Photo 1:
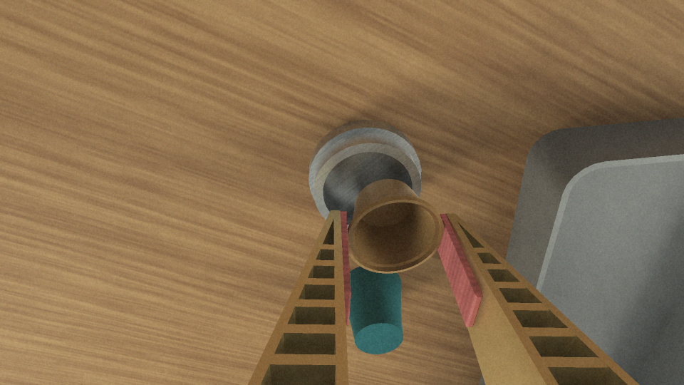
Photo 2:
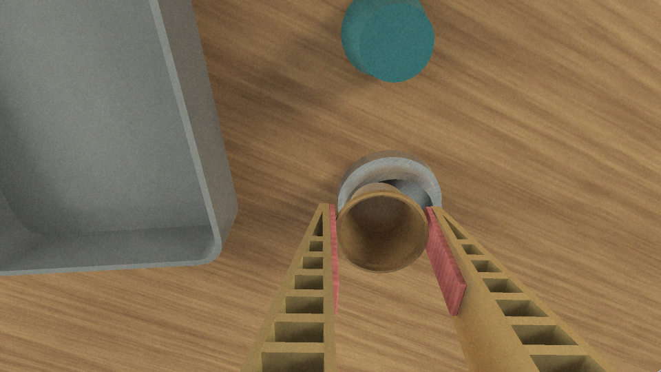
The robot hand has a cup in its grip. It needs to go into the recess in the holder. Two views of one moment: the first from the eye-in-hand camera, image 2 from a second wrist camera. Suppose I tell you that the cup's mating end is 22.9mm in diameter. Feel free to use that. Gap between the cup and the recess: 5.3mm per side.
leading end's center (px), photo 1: (384, 204)
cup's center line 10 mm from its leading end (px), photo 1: (389, 221)
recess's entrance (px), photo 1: (367, 192)
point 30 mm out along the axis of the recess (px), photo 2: (404, 264)
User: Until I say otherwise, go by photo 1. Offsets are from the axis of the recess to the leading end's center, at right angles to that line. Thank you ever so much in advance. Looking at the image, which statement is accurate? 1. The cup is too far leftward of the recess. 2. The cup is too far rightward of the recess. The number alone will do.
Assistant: 2
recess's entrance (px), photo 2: (392, 215)
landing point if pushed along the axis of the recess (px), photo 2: (377, 206)
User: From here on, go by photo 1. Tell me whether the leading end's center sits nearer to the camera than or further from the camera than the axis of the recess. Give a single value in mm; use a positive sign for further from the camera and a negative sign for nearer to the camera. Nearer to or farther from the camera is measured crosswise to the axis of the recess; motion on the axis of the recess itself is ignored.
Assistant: 5.8
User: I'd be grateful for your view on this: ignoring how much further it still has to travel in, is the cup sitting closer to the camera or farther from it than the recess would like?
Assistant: farther
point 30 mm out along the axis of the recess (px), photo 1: (378, 244)
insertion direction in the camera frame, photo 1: [-0.05, -0.54, 0.84]
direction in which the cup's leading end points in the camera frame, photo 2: [0.05, -0.42, 0.91]
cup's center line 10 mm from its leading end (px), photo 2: (379, 221)
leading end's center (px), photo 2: (377, 208)
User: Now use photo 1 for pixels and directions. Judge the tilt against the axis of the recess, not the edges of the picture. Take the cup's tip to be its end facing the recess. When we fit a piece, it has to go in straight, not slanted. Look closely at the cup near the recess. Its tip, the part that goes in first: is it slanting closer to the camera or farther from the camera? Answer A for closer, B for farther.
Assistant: A
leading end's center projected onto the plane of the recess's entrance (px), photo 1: (384, 201)
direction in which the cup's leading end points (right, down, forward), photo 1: [-0.09, -0.58, 0.81]
